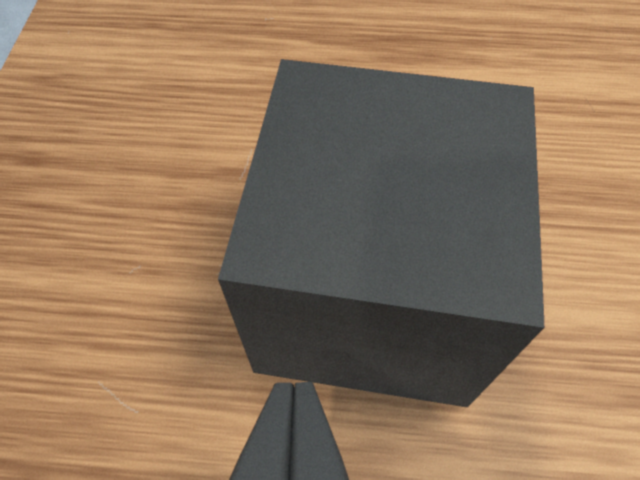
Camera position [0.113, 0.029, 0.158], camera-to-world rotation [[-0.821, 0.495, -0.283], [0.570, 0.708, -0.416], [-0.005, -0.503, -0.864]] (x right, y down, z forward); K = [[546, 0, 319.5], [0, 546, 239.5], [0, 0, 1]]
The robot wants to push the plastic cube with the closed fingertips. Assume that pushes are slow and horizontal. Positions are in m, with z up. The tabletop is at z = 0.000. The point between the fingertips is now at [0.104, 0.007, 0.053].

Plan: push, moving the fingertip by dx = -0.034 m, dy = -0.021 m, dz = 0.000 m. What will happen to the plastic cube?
It slides along with almost no turn.

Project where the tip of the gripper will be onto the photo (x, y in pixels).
[370, 241]

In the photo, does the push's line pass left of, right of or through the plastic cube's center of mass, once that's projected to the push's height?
Through it
